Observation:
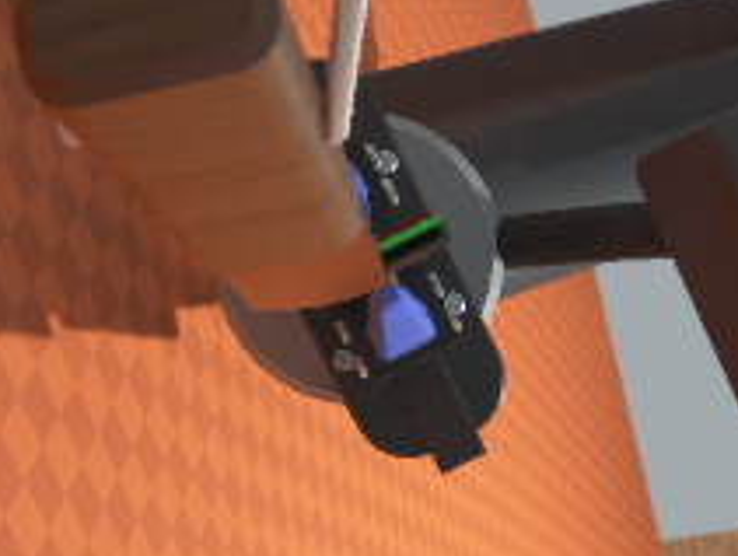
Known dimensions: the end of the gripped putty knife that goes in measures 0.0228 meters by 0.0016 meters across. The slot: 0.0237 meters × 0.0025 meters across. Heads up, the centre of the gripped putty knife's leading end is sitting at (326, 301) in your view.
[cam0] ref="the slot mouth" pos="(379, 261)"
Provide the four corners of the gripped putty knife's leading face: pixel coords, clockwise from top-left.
(303, 303), (347, 295), (348, 299), (304, 308)
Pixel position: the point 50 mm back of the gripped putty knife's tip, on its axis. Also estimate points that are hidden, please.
(283, 236)
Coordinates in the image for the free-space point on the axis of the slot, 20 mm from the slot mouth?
(383, 262)
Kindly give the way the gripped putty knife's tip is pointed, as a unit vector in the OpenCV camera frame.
[0.13, 0.04, 0.99]
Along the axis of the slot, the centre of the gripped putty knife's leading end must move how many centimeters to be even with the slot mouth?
Hard to tell when looking along the axis: roughly 0.90 to 3.90 cm. A look from the side would settle it.
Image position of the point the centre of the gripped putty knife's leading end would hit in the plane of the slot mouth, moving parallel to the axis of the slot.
(325, 299)
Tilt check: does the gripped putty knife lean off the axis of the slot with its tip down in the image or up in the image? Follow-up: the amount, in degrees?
Down, 12°
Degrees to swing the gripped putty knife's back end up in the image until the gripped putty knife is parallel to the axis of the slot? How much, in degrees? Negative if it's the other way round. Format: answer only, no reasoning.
-12
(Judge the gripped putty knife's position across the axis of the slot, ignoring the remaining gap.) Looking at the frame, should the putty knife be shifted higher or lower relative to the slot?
Higher
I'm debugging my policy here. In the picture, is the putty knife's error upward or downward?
Downward
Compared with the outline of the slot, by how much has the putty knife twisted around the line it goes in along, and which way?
Clockwise, 16°.
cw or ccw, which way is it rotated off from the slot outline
cw
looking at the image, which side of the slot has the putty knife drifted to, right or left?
left
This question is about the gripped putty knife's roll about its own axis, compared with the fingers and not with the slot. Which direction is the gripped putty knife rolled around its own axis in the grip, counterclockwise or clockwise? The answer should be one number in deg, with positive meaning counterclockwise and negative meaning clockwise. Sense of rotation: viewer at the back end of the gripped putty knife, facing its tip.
9
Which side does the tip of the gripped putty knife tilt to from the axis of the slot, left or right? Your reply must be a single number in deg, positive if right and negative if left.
7
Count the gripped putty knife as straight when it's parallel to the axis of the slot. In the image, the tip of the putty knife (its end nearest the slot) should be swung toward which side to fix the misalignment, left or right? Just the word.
left
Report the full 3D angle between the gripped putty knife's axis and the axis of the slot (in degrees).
14°
